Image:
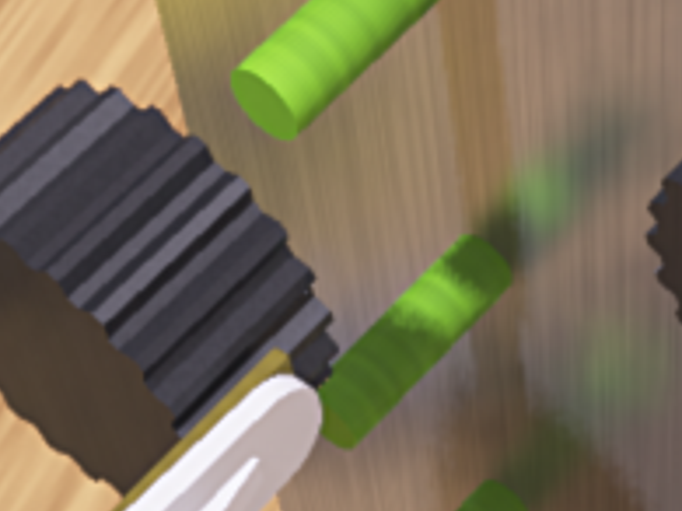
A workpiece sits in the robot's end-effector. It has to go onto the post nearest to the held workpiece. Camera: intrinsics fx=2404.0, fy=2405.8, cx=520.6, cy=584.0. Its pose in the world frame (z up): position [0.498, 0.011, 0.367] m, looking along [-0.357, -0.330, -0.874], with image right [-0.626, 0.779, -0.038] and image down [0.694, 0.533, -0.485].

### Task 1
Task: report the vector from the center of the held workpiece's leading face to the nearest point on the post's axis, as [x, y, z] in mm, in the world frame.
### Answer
[0.0, -4.8, 0.3]
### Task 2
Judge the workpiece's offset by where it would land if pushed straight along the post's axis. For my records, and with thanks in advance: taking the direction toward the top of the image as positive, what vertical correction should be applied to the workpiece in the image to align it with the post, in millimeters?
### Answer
+4 mm
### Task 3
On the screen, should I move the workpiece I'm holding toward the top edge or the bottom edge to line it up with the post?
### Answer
top
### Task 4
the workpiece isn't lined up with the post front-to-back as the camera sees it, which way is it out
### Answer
forward, toward the camera
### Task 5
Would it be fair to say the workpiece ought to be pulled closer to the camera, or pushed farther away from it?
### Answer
pushed
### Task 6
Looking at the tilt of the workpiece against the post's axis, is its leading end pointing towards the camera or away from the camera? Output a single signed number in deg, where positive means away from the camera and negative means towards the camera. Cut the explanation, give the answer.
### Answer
1
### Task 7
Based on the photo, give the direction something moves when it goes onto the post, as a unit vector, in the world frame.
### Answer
[-1.00, 0.00, 0.00]
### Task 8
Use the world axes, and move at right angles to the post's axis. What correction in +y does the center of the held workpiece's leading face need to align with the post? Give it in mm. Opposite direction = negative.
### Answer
-5
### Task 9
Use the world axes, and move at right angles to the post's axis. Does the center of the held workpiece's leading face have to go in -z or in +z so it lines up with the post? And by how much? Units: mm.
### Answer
0 mm
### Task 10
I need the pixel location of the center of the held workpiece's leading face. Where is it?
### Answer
[189, 239]
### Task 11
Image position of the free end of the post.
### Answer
[263, 105]
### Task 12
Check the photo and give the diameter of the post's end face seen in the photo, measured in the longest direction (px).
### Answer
91 px
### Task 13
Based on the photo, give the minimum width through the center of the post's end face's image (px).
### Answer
37 px
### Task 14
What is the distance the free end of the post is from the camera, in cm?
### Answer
22.5 cm
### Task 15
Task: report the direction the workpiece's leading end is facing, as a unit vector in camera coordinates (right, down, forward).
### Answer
[0.62, -0.69, 0.38]
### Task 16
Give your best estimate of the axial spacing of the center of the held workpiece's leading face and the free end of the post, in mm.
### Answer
15 mm
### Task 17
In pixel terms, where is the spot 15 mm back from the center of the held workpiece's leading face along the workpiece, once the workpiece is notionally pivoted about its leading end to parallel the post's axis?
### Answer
[72, 351]
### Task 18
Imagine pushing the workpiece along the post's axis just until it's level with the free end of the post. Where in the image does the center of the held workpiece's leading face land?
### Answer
[303, 131]
